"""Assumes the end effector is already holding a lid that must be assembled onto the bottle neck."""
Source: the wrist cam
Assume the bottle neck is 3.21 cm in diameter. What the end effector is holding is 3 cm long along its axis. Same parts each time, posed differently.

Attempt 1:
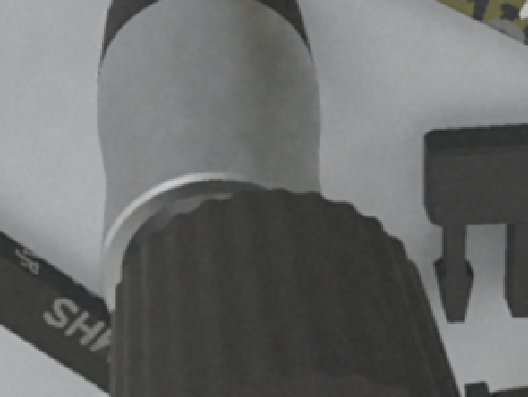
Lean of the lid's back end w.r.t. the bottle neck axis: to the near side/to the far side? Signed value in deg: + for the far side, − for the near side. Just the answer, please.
+3
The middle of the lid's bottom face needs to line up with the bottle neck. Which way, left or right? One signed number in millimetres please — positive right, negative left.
-6
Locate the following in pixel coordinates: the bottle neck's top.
(217, 277)

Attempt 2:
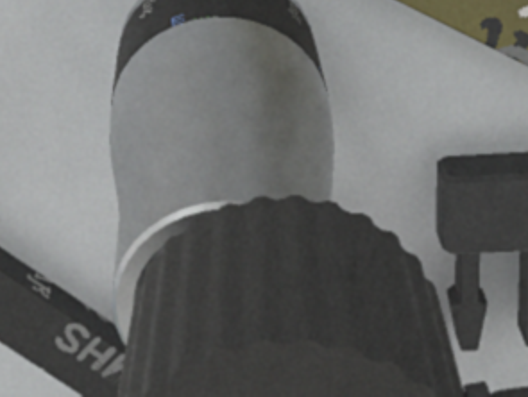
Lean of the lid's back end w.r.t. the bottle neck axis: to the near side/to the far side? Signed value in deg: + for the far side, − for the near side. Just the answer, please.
-5
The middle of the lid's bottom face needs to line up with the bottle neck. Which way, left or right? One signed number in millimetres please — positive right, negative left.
-7
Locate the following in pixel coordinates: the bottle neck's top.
(230, 306)

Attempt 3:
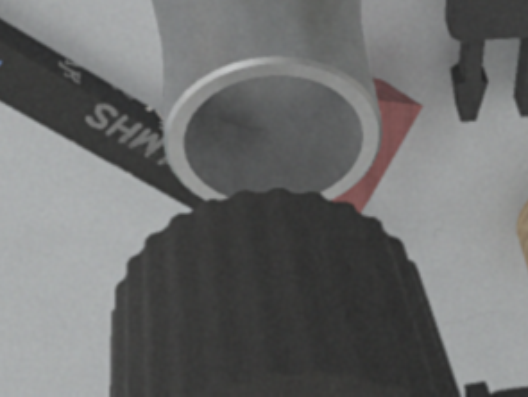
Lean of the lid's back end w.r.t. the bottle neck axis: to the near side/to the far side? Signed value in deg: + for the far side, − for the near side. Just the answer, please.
-11
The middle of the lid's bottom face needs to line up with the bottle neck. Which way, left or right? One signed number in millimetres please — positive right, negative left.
+3
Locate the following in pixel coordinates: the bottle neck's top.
(273, 142)

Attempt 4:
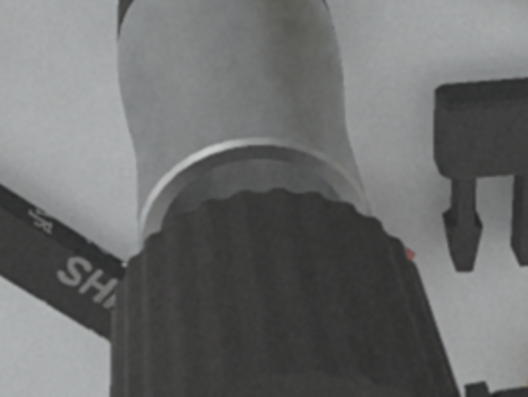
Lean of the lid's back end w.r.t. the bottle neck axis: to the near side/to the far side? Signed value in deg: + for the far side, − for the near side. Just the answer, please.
0
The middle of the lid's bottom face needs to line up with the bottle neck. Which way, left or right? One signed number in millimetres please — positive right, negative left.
0
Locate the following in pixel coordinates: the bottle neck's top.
(255, 240)
